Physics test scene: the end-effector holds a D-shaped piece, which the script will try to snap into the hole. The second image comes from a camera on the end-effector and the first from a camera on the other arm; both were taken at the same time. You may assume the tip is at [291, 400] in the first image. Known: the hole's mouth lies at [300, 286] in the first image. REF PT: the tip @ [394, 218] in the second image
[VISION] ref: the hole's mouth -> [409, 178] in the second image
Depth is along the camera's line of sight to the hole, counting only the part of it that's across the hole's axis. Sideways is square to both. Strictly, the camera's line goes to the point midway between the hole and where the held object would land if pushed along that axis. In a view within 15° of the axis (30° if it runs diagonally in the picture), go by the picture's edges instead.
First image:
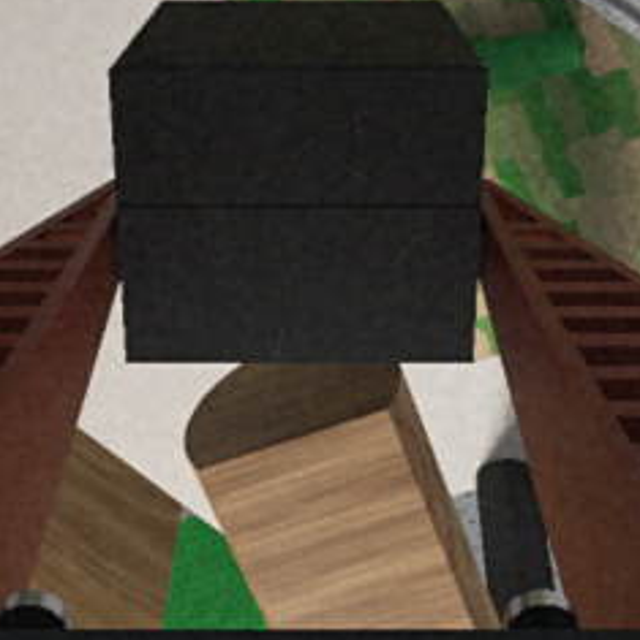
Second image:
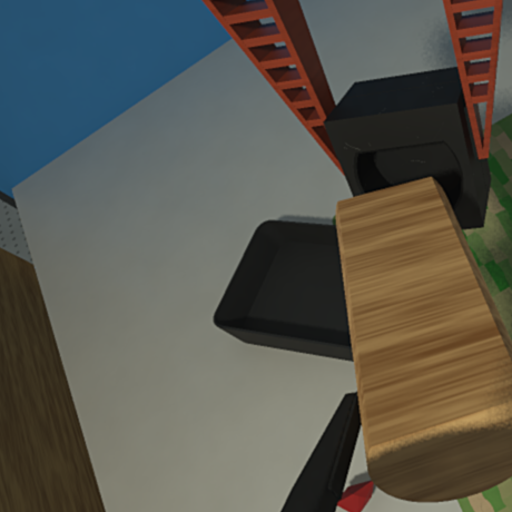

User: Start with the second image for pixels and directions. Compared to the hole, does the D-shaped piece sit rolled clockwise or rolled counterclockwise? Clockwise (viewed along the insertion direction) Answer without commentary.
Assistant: Clockwise

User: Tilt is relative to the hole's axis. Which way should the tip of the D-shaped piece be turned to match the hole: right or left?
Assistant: Right

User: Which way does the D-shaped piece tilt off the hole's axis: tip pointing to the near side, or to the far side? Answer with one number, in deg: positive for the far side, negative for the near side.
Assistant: +10

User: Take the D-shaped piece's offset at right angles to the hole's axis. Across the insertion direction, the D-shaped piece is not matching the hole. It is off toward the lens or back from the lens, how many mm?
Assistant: Back from the lens, 4 mm.
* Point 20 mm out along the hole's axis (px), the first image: [301, 389]
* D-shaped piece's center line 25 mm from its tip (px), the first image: [336, 506]
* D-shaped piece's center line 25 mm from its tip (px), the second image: [405, 254]
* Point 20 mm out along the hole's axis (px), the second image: [399, 203]
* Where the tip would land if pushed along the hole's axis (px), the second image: [407, 186]
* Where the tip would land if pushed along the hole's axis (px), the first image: [290, 278]

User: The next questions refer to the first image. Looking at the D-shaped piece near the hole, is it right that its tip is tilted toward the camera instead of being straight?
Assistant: Yes

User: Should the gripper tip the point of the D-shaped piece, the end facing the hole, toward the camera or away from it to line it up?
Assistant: Away from it

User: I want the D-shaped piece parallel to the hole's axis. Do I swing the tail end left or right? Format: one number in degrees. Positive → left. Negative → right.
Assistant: +20
